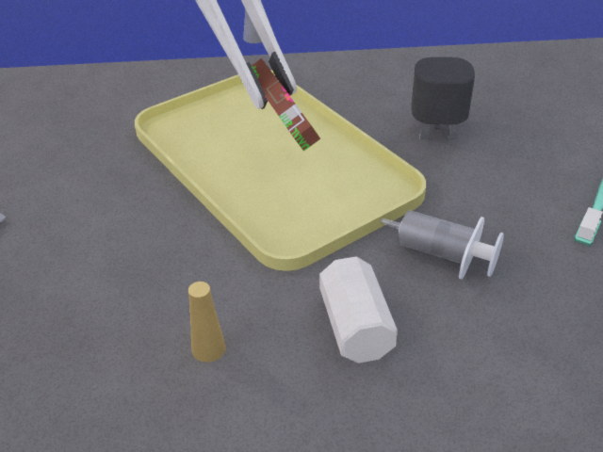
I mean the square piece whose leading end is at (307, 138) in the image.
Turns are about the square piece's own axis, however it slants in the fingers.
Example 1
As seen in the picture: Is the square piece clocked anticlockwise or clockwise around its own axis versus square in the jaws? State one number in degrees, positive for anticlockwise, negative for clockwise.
19
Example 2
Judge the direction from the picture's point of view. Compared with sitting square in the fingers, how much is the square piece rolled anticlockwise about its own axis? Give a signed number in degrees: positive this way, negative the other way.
19
